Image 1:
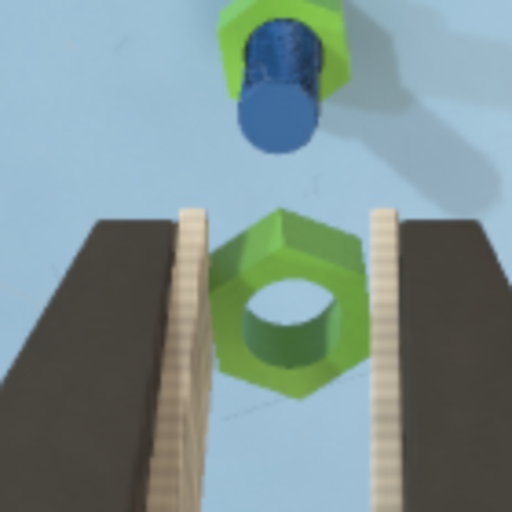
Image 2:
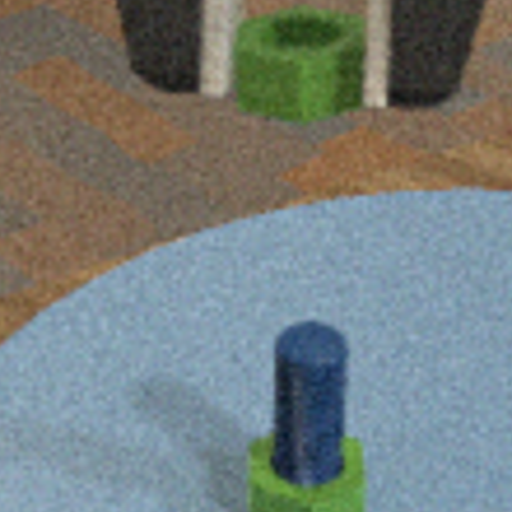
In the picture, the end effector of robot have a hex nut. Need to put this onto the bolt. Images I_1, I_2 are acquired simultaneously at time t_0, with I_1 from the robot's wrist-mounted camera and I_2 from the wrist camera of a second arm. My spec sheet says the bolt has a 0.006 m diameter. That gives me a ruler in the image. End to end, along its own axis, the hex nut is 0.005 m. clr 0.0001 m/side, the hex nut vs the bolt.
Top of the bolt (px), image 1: (277, 118)
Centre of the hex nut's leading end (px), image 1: (288, 281)
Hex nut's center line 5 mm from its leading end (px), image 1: (292, 323)
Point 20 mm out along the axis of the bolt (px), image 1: (265, 240)
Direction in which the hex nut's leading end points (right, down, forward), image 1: [-0.08, -0.39, 0.92]
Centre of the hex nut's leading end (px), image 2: (303, 95)
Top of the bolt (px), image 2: (311, 341)
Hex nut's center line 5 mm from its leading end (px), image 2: (300, 34)
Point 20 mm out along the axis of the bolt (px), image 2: (319, 123)
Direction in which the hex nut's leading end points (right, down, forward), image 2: [0.08, 0.84, 0.54]
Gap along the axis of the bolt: 21 mm
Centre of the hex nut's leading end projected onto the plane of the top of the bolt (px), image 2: (297, 322)
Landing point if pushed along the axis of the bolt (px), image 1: (297, 150)
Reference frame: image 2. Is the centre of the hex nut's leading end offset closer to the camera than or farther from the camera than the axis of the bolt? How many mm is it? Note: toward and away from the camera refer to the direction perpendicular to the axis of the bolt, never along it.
Farther, 3 mm
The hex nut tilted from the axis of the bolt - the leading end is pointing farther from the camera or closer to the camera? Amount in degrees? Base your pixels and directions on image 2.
Closer, 4°
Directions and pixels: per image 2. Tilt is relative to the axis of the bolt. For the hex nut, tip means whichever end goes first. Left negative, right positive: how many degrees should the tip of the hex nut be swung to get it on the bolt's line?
-4°
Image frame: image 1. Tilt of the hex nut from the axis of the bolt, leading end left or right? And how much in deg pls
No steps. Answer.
Left, 5°
